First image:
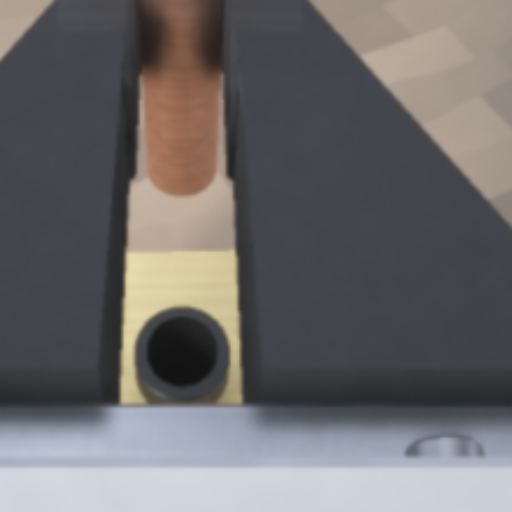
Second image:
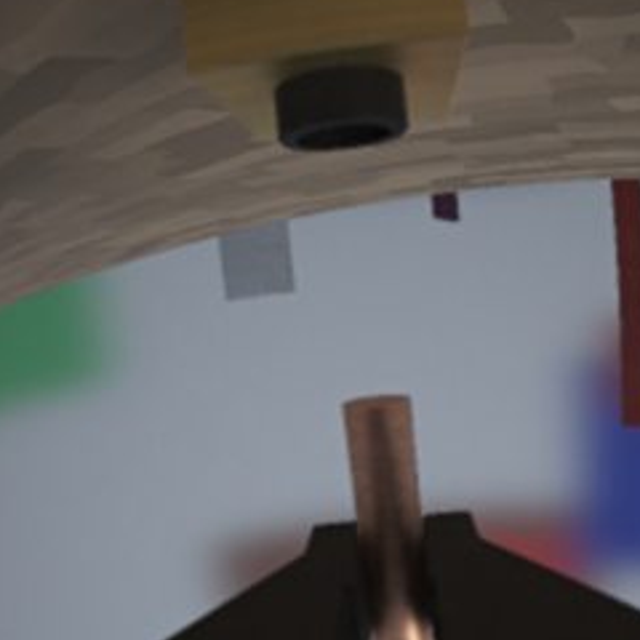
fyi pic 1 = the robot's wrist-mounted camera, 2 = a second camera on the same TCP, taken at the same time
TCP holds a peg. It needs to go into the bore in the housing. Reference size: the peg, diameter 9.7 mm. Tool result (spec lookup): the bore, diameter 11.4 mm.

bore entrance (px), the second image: [343, 136]
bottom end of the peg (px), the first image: [181, 167]
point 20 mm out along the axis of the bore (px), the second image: [361, 296]
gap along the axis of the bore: 34.7 mm
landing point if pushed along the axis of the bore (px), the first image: [182, 287]
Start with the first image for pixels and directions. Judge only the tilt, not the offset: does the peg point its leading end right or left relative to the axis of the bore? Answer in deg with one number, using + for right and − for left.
0
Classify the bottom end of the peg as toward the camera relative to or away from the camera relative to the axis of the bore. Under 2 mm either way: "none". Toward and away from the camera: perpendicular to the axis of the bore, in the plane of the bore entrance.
away
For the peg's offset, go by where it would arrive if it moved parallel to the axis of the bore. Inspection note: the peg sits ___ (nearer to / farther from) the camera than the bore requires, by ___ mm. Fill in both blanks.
Farther from, 10.7 mm
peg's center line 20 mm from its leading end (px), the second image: [390, 533]
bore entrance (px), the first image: [182, 350]
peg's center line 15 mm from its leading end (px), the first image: [181, 97]
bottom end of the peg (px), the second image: [376, 400]
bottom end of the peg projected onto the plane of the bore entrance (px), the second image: [349, 155]
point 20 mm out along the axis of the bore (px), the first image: [181, 290]
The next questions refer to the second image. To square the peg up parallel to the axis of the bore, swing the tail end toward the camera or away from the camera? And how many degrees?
0 deg
